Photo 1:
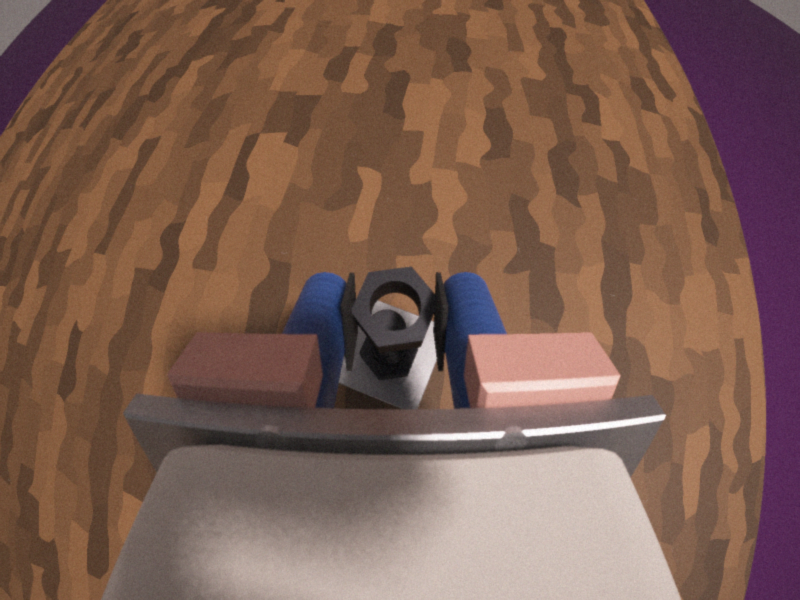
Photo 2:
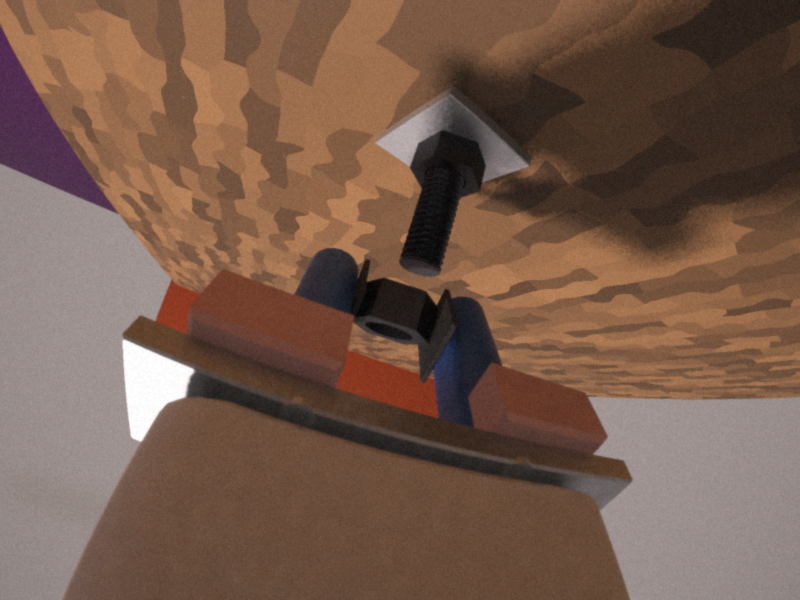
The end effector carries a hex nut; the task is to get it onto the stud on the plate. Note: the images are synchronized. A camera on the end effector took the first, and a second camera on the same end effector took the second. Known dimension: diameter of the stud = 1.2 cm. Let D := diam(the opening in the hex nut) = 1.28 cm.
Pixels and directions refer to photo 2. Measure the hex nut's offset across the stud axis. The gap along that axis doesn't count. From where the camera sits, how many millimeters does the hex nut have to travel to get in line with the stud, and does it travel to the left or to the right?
2.8 mm, to the right
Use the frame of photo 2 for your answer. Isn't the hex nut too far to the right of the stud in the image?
No
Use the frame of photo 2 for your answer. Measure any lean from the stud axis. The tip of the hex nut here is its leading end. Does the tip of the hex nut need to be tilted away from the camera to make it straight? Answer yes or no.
no
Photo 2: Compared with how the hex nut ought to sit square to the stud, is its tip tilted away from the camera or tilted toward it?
Away from the camera
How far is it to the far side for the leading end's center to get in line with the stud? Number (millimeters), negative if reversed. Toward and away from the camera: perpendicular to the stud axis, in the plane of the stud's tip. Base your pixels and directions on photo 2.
-0.6
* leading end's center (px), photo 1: (395, 315)
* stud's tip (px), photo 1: (386, 327)
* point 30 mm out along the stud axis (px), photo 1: (382, 292)
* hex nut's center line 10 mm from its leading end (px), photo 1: (395, 305)
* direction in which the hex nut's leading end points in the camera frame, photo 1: [-0.01, 0.29, 0.96]
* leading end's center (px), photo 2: (400, 295)
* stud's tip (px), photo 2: (419, 268)
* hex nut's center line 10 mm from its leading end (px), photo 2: (389, 330)
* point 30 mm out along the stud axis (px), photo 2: (386, 376)
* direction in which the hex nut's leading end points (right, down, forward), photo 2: [0.28, -0.91, 0.30]
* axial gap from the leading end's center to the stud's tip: 8.6 mm
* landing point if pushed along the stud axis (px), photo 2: (408, 265)
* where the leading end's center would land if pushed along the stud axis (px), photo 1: (395, 324)
